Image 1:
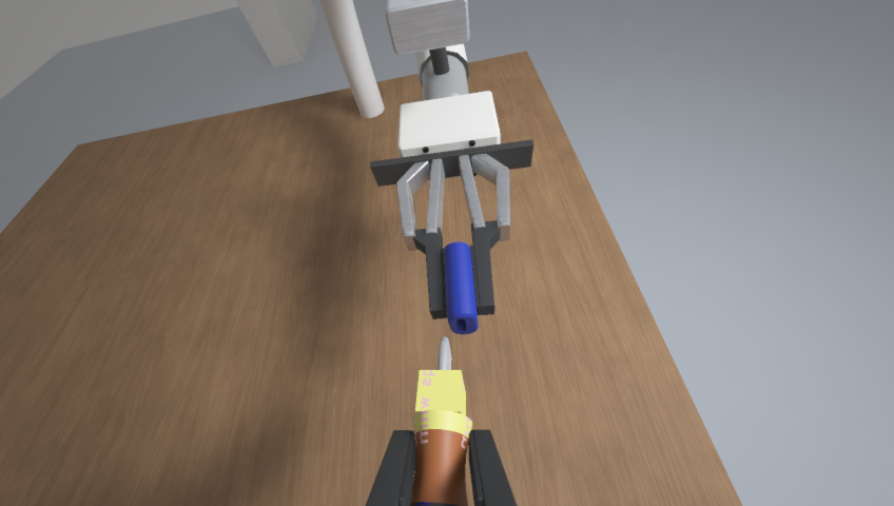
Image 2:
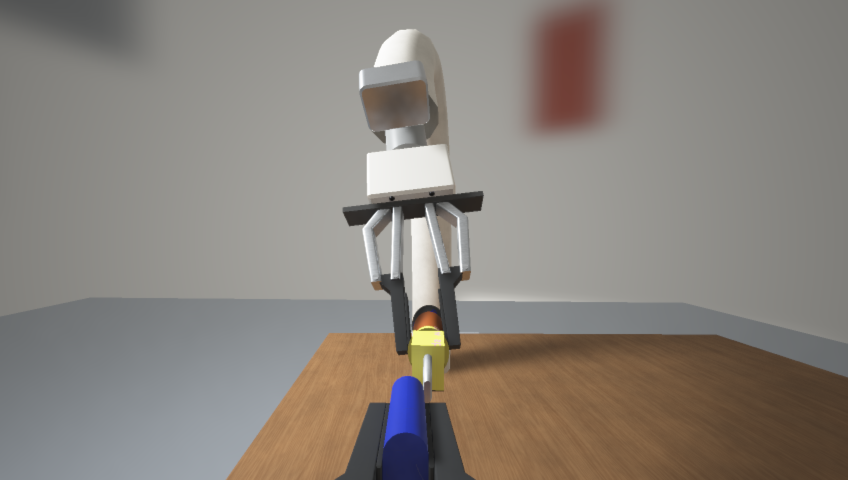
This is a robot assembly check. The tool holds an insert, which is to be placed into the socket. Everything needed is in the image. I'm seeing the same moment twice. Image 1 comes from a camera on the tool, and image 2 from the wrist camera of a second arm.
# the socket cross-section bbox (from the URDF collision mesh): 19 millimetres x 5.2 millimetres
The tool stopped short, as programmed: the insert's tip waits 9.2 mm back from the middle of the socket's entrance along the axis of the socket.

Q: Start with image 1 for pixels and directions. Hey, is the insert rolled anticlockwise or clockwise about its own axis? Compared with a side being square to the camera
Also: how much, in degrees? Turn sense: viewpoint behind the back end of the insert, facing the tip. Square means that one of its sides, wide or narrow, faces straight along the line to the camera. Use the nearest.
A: 8° anticlockwise
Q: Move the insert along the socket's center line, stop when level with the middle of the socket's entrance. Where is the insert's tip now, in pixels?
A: (445, 326)
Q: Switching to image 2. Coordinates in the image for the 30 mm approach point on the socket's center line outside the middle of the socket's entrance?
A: (410, 375)
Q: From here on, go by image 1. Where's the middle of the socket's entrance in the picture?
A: (461, 325)
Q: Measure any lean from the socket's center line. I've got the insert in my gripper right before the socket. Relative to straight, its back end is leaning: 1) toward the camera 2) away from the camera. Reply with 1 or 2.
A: 1
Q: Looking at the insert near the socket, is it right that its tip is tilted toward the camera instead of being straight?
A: No
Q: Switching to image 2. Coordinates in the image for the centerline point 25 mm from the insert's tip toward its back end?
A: (428, 364)
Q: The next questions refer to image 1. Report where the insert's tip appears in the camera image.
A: (445, 343)
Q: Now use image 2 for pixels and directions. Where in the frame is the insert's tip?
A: (427, 392)
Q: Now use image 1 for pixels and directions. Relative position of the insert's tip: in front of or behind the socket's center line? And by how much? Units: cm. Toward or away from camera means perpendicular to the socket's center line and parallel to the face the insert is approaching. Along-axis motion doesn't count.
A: 0.02 cm behind
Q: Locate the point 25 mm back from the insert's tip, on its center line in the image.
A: (443, 391)
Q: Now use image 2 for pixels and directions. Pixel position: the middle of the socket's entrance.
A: (409, 402)
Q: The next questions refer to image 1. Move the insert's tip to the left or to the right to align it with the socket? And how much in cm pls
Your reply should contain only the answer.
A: 0.90 cm right
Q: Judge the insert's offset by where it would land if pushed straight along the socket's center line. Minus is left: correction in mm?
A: 9.0 mm
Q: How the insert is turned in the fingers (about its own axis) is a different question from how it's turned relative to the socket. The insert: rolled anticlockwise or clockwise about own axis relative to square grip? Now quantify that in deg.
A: 6° anticlockwise
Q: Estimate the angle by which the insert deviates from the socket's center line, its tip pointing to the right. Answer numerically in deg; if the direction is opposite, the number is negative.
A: 4
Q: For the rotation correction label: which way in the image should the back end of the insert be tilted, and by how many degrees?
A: Right, 4°
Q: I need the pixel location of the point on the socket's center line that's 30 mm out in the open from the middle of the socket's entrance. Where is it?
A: (465, 383)
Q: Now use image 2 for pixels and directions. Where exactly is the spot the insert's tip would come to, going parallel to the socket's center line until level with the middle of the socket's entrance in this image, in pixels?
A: (428, 401)
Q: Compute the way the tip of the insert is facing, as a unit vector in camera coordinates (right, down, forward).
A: [-0.06, 0.18, -0.98]
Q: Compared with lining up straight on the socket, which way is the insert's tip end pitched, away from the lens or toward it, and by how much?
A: Away from the lens, 10°
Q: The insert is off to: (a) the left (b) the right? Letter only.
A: b
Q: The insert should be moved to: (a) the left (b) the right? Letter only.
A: a
